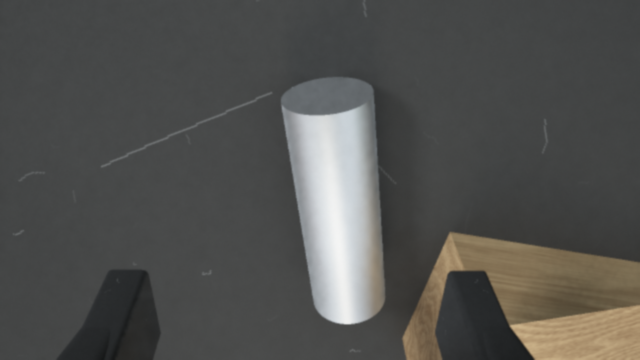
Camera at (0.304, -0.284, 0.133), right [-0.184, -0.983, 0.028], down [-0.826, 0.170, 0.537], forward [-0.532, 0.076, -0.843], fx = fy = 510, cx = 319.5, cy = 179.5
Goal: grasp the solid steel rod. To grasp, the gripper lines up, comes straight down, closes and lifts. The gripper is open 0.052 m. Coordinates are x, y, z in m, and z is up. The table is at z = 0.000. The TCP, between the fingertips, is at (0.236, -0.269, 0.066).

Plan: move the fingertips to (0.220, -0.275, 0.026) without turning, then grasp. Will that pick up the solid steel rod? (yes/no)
no

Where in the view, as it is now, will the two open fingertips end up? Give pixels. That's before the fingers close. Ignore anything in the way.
(236, 229) and (432, 230)

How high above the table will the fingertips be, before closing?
0.026 m
